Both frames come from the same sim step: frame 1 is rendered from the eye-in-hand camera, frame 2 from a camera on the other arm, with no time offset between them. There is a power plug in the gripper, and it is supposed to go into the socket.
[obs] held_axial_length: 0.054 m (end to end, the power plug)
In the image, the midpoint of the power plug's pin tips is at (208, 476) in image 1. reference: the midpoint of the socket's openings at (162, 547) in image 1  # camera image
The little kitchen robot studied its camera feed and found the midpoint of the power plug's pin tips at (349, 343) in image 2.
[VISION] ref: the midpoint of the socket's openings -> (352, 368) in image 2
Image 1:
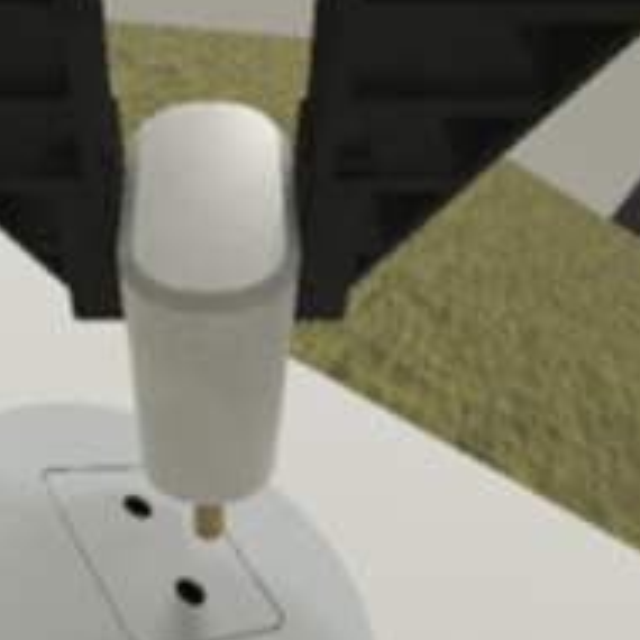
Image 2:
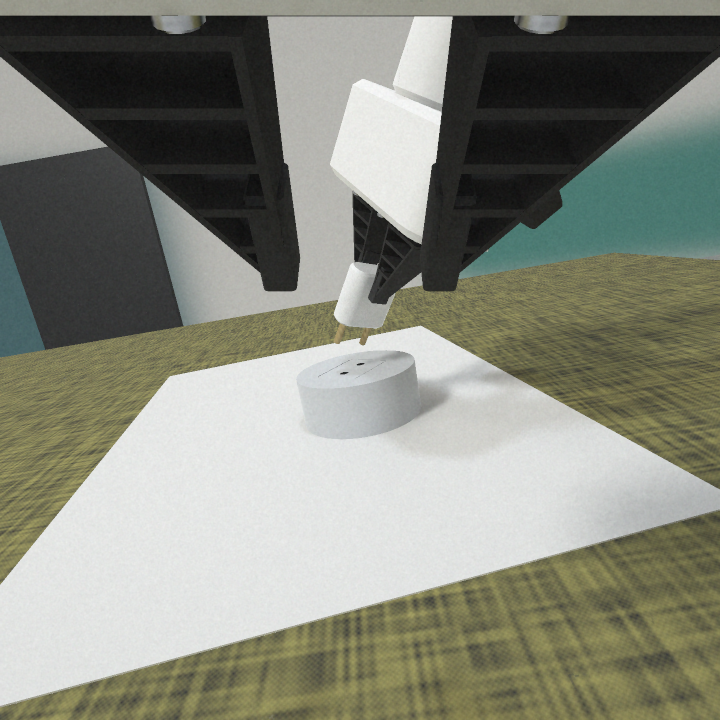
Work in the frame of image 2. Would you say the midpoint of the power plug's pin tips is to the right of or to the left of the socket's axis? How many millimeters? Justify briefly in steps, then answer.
Bottom at (349, 343), socket at (352, 368)
Gap along the axis ≈ 17.2 mm
Pushed straight in, it lands at (353, 368)
Its miss has a component of 1.4 px right
Scale that way ≈ 1.51 px/mm
Offset = 1.4 / 1.51 = 0.9 mm
So: 0.9 mm right
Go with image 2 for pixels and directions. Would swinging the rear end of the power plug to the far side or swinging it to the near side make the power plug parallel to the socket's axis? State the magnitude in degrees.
19° to the far side
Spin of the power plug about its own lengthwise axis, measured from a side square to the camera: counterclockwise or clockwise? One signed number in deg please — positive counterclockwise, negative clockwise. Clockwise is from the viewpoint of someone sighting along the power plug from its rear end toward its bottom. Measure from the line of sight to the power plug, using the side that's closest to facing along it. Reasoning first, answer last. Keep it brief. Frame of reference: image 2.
Across its bottom, its midline runs from (333, 342) to (364, 344)
Square to the camera, that would run from (332, 337) to (366, 349)
So it's rolled about 34° counterclockwise
So: 34
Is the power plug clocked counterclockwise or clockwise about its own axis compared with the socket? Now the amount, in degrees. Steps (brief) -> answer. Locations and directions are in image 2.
Across its bottom, its midline runs from (333, 342) to (364, 344)
Matched to the socket, that would run from (338, 347) to (359, 339)
So it's rolled about 29° clockwise
So: 29° clockwise
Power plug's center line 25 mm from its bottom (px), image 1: (208, 369)
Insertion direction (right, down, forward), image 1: [-0.45, 0.74, 0.50]
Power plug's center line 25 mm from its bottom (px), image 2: (361, 310)
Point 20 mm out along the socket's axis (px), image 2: (347, 339)
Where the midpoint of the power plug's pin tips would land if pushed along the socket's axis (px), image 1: (162, 551)
